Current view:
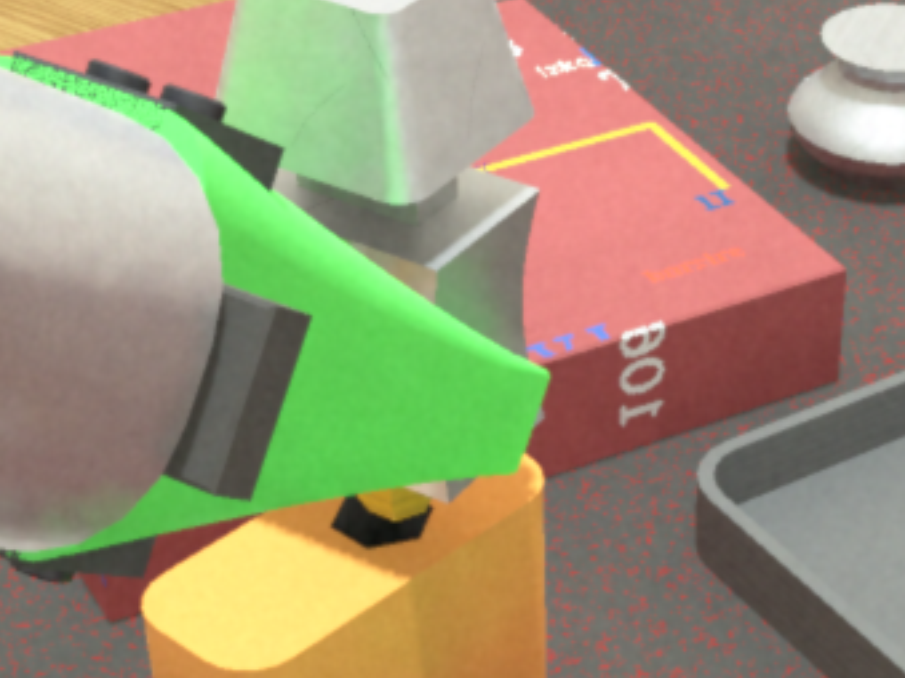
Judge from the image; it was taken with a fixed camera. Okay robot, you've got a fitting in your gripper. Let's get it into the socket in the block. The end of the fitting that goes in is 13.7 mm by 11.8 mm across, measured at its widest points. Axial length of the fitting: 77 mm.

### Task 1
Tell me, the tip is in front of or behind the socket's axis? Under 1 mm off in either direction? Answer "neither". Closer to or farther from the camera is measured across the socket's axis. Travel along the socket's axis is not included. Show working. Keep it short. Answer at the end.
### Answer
Tip at [398, 501], socket at [382, 517]
Gap along the axis ≈ 2.8 mm
Pushed straight in, it lands at [399, 517]
Its miss has a component of 1.8 px toward the viewer
Scale that way ≈ 4.55 px/mm
Offset = 1.8 / 4.55 = 0.4 mm
Answer: neither

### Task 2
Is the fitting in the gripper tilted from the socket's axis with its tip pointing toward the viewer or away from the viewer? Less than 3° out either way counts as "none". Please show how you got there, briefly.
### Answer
Tip at [398, 501]
50 mm back along its center line: [376, 171]
If it were straight, that would be at [376, 171]
The difference has a component of 0.3 px away from the viewer
At about 4.17 px/mm, that's 0.3 / 4.17 = 0.1 mm
Its back end leans asin(0.1 / 50) = 0° that way
Answer: none

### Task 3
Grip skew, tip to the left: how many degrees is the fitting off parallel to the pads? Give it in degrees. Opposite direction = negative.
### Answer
0

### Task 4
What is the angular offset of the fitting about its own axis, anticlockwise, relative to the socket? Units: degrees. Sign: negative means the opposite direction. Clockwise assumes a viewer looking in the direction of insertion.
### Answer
10

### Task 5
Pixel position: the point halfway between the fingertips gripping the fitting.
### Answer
[410, 378]

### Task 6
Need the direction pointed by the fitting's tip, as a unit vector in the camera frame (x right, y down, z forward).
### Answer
[-0.03, 0.77, 0.63]
